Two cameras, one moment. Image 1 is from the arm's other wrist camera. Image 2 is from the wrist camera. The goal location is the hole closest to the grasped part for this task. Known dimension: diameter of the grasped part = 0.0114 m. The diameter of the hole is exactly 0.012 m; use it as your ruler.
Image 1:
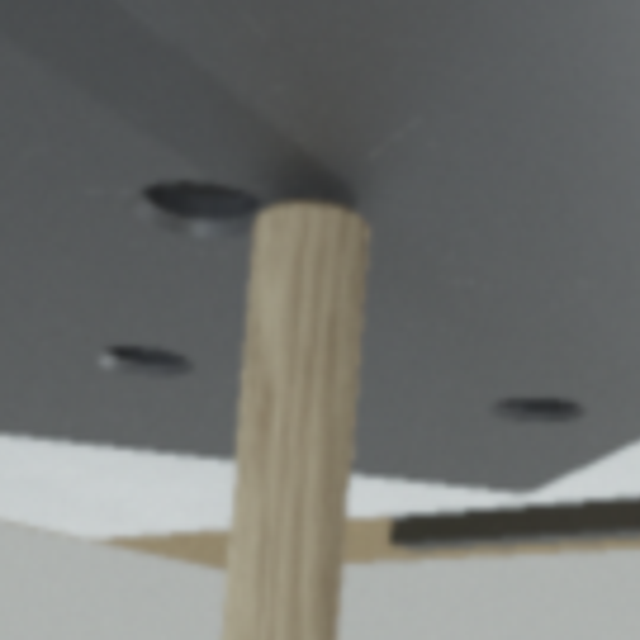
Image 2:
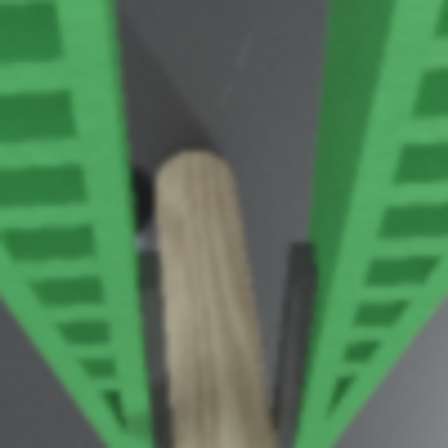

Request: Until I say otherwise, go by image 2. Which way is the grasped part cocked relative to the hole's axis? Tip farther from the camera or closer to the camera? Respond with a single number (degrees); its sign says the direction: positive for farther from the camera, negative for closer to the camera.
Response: 0
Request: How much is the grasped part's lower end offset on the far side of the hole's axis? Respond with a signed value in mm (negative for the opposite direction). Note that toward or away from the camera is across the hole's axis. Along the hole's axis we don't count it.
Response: -3
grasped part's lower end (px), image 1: (312, 218)
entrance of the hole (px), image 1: (200, 210)
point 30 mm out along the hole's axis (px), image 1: (176, 499)
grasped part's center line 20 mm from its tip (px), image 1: (297, 414)
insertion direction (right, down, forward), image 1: [0.08, -0.99, 0.07]
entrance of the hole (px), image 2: (117, 208)
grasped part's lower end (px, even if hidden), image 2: (194, 186)
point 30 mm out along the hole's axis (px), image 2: (120, 317)
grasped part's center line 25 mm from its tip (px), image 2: (205, 275)
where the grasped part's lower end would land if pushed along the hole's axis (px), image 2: (194, 182)
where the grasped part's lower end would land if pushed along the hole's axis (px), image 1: (313, 206)
